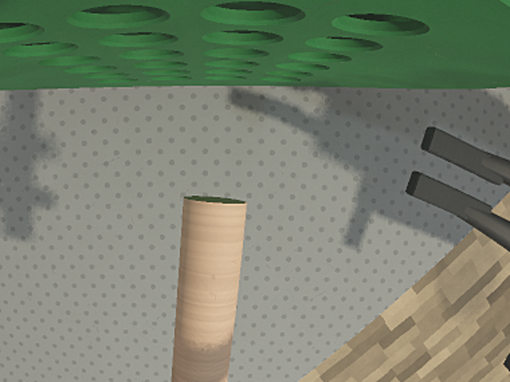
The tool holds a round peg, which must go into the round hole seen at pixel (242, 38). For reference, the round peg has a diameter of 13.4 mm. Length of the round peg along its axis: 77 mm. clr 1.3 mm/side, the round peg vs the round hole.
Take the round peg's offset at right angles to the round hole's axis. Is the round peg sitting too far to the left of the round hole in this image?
Yes
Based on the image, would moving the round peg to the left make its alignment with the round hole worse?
Yes
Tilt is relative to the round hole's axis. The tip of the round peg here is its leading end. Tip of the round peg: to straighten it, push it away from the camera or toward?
Toward
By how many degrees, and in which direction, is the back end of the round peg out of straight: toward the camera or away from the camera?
5°, toward the camera
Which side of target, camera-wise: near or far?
Near.
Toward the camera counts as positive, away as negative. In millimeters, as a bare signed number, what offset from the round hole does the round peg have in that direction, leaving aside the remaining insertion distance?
5.9
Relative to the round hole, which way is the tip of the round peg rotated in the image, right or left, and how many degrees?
Right, 4 degrees
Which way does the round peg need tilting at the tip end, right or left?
Left
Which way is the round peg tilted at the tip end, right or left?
Right
